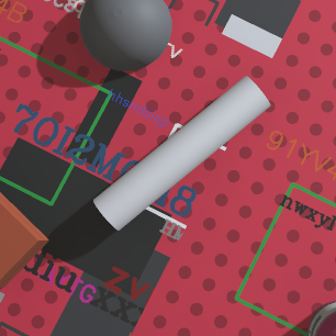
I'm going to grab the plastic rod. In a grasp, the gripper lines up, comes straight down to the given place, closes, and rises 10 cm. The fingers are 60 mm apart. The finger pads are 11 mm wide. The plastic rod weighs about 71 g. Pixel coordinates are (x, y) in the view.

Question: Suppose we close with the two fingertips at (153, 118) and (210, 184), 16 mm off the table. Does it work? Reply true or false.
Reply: true
